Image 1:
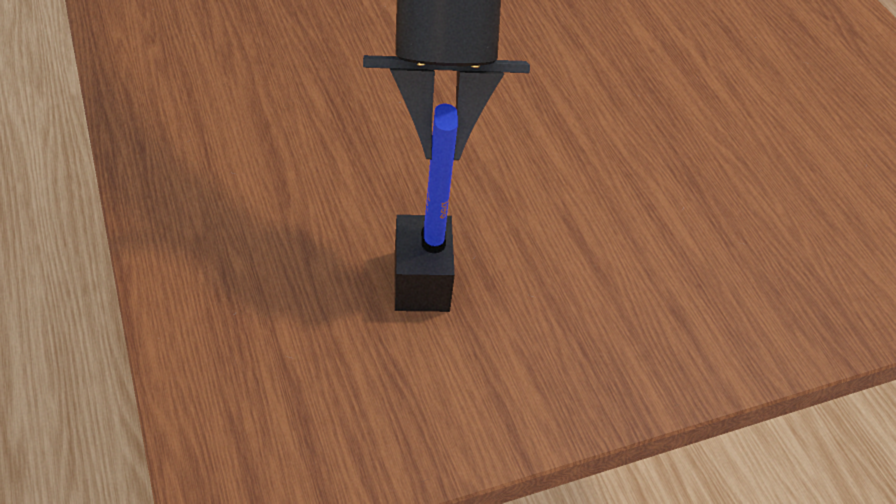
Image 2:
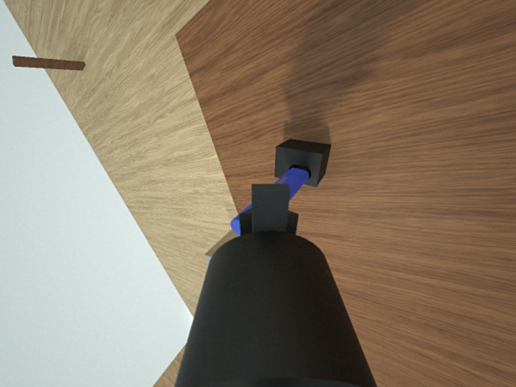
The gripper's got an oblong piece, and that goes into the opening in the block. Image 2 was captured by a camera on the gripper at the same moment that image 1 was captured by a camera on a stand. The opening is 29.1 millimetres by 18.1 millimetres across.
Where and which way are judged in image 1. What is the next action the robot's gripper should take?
It's lined up and straight, so push it straight in.
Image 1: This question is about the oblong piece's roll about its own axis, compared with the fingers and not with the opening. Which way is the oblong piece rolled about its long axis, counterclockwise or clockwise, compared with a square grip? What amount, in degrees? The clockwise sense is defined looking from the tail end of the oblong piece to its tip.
0 deg
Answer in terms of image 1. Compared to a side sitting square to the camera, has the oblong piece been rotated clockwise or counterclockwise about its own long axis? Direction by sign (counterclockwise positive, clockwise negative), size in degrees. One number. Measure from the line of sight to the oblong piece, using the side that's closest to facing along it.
6
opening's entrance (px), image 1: x=433, y=238
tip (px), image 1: x=434, y=232
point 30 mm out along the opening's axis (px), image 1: x=436, y=211
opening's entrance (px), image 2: x=299, y=172
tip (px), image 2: x=298, y=174
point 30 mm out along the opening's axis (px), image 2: x=290, y=181
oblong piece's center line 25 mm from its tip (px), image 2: x=290, y=182
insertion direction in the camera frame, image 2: [0.52, -0.44, 0.73]
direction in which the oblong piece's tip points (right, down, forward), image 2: [0.52, -0.44, 0.73]
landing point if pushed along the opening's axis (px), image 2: x=300, y=172
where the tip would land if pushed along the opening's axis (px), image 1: x=433, y=237
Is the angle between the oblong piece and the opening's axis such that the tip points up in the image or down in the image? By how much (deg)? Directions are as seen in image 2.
0 deg
